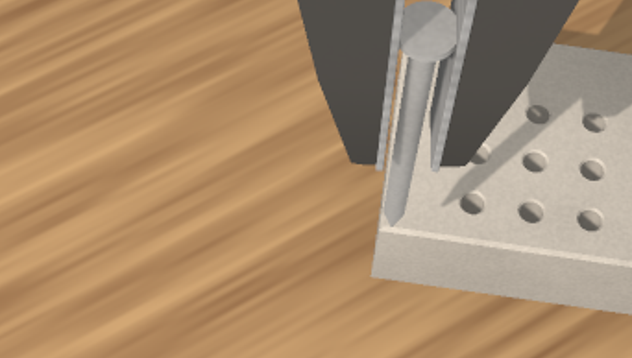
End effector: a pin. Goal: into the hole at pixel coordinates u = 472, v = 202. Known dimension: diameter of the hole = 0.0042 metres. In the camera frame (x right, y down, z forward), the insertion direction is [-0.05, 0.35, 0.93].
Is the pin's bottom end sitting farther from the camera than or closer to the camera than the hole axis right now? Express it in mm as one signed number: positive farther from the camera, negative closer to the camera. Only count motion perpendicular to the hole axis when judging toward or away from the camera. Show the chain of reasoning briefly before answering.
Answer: Leading end at (391, 225), hole at (472, 202)
Gap along the axis ≈ 10.9 mm
Pushed straight in, it lands at (384, 257)
Its miss has a component of 76.5 px closer to the camera
Scale that way ≈ 5.05 px/mm
Offset = 76.5 / 5.05 = 15.1 mm
Answer: -15.1
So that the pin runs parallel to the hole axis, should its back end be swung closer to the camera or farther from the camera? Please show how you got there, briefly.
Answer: Leading end at (391, 225)
30 mm back along its center line: (410, 120)
If it were straight, that would be at (415, 106)
The difference has a component of 14.1 px closer to the camera
At about 6.43 px/mm, that's 14.1 / 6.43 = 2.2 mm
Its back end leans asin(2.2 / 30) = 4° that way, so its leading end points farther from the camera
Answer: farther
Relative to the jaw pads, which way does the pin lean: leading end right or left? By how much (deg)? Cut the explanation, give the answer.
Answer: 0 deg
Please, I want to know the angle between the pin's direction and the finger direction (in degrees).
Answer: 3 deg
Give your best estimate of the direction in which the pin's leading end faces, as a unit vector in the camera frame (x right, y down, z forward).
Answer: [-0.03, 0.29, 0.96]
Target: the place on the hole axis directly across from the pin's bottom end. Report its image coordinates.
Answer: (485, 167)
